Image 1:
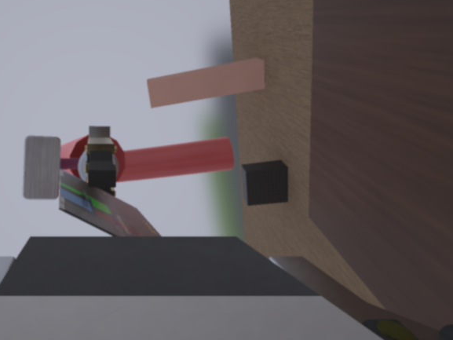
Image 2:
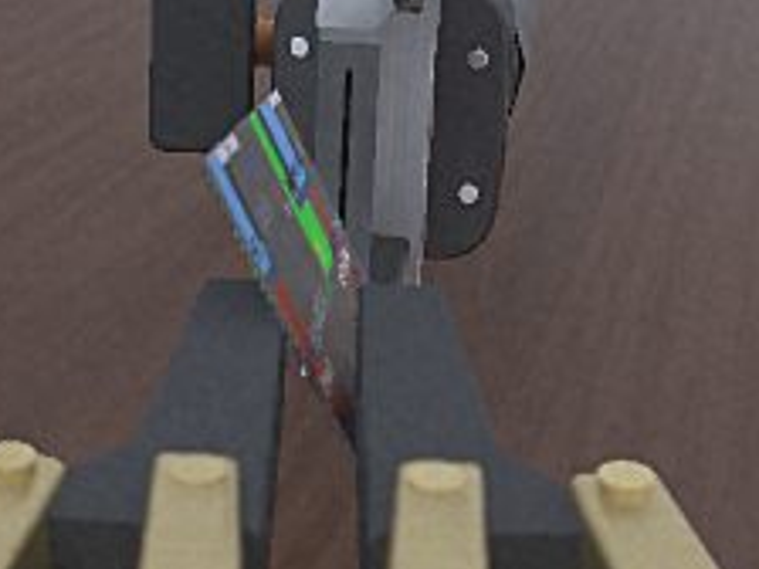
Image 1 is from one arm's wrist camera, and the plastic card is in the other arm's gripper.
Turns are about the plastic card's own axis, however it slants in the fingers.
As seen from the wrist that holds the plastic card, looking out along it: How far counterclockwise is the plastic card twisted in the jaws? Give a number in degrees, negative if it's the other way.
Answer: 27.5

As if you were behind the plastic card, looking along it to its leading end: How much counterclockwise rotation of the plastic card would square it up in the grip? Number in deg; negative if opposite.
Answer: -27.5

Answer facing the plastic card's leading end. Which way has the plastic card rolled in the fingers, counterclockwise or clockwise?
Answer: Clockwise

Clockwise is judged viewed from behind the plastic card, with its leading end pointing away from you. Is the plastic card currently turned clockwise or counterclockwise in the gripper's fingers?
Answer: Counterclockwise
